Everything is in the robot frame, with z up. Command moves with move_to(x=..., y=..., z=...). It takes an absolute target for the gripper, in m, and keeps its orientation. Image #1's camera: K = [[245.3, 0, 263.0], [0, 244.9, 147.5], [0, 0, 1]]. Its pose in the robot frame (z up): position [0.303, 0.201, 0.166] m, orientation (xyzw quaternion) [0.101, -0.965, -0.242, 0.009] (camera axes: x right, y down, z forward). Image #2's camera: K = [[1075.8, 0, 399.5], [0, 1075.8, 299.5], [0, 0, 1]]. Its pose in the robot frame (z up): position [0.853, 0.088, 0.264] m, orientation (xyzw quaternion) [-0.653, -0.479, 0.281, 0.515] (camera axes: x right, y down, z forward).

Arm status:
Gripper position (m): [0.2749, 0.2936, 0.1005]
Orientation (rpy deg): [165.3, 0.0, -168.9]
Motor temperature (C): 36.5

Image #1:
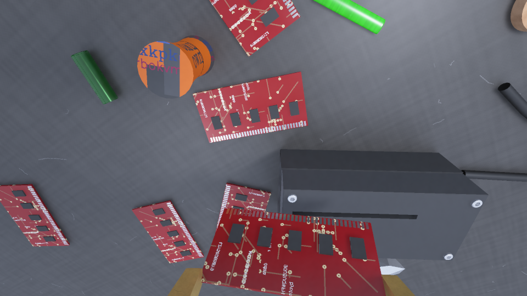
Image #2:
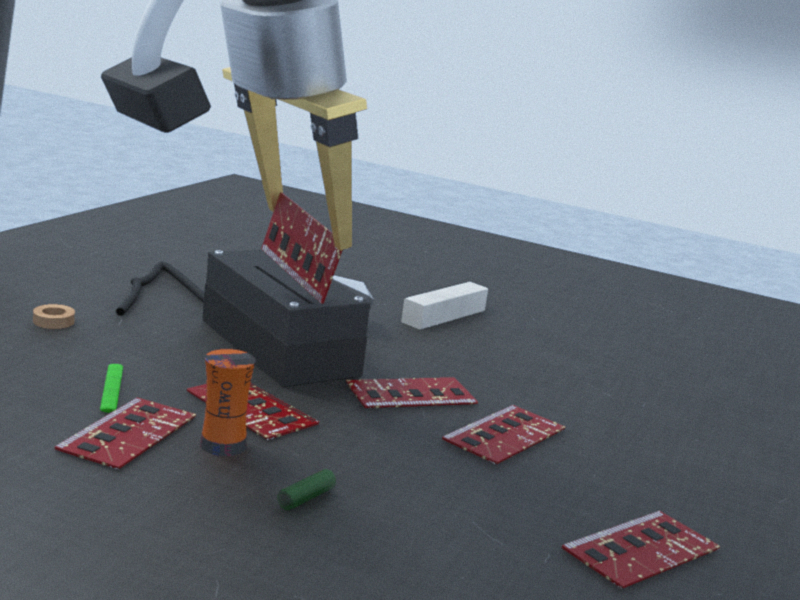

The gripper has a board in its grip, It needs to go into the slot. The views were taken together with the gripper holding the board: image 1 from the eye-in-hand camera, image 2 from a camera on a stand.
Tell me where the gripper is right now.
[0.2749, 0.2936, 0.1005]
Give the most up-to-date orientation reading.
[165.3, 0.0, -168.9]
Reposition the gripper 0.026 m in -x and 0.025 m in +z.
move_to(x=0.2489, y=0.2936, z=0.1255)
